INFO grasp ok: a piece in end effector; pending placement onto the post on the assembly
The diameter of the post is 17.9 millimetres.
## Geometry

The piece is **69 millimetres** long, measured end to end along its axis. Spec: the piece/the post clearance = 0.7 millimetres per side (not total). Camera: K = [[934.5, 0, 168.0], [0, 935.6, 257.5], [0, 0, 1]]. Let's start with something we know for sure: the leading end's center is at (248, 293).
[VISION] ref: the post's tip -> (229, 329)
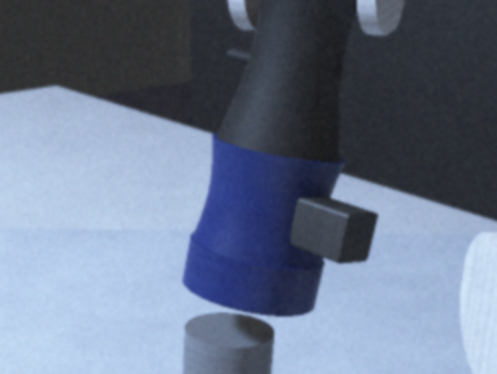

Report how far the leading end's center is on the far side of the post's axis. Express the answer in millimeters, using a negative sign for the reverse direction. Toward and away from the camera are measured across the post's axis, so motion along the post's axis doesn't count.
-0.2
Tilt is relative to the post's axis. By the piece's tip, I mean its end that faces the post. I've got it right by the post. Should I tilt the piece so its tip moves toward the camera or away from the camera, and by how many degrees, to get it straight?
Tip away from the camera, 4°
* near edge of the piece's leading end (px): (248, 313)
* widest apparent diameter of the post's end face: 90 px
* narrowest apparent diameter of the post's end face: 35 px
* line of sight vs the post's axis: 67°
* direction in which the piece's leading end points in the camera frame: [-0.18, 0.95, 0.25]
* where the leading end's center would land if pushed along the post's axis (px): (245, 330)
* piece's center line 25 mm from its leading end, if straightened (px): (256, 167)
